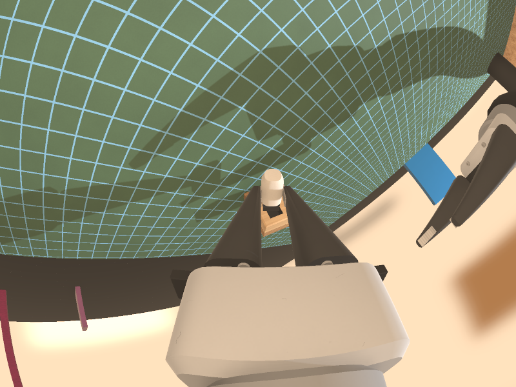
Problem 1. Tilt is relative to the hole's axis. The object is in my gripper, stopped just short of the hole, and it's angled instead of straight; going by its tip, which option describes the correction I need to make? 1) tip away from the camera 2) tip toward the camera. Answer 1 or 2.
1

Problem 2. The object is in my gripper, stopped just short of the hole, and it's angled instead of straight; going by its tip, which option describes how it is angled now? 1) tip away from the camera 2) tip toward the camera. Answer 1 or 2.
2

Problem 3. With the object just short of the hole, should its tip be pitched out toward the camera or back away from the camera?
Back away from the camera

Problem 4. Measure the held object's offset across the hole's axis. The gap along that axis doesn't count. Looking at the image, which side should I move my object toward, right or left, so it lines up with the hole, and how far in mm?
Right, 4.4 mm

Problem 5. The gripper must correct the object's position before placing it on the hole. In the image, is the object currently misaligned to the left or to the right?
To the left

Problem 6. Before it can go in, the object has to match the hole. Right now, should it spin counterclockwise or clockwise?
counterclockwise

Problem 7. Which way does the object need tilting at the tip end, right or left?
Left

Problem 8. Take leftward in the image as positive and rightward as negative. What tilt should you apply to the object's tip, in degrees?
6°

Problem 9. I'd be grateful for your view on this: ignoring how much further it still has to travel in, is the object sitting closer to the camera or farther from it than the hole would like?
closer
